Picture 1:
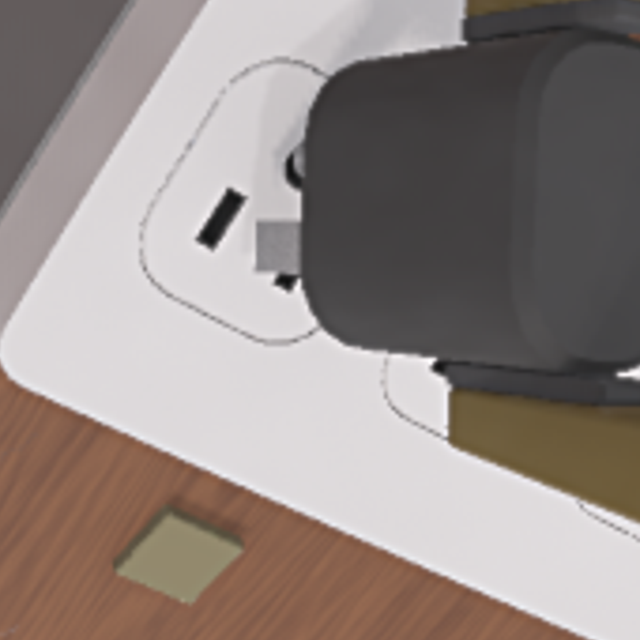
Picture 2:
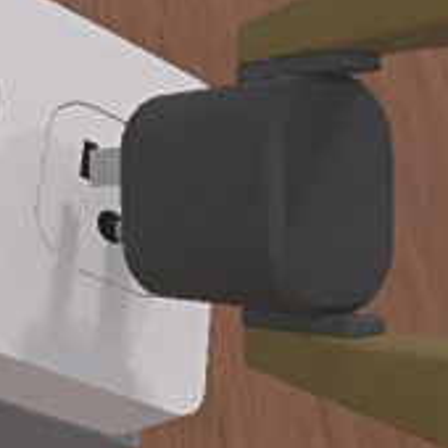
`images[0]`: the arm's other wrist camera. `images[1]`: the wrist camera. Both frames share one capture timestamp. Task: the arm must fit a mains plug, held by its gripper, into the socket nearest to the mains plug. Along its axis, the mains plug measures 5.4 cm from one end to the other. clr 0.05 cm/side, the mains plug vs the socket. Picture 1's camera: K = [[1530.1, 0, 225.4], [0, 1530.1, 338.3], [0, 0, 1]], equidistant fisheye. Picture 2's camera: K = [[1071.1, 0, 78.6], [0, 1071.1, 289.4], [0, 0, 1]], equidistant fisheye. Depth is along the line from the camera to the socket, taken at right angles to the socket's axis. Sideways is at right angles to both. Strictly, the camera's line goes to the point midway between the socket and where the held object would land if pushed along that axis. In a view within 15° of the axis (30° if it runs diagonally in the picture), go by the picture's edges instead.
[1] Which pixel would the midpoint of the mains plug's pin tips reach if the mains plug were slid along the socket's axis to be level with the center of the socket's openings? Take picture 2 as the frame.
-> (111, 205)
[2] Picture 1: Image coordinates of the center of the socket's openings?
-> (282, 206)
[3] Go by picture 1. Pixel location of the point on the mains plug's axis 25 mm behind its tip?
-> (431, 204)
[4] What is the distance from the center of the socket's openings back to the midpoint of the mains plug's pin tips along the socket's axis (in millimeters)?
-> 3.8
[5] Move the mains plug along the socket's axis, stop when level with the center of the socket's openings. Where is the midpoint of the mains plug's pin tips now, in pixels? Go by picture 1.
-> (292, 197)
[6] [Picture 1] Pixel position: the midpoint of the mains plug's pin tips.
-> (305, 207)
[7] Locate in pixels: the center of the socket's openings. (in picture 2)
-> (114, 198)
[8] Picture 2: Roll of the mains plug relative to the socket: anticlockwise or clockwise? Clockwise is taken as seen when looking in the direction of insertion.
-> anticlockwise
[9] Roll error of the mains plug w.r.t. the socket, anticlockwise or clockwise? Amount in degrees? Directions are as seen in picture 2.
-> 23° anticlockwise
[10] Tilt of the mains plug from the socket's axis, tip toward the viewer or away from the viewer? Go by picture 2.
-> away
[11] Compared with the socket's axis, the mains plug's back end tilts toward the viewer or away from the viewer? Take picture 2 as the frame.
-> toward
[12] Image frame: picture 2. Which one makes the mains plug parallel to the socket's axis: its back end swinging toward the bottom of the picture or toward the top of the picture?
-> up
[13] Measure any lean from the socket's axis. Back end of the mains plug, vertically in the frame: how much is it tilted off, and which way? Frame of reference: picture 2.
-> 15°, down
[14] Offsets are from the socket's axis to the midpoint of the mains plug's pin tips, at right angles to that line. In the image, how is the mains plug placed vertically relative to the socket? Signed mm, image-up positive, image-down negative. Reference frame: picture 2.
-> -0.8 mm
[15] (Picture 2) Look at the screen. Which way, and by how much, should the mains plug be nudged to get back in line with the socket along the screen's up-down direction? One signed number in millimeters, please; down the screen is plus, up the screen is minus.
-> -0.8 mm
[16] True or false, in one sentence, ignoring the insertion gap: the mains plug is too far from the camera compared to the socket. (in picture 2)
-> False, it is not too far from the camera.
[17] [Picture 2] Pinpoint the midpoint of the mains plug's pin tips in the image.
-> (124, 197)
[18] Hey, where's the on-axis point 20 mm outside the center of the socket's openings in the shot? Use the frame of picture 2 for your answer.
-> (187, 155)
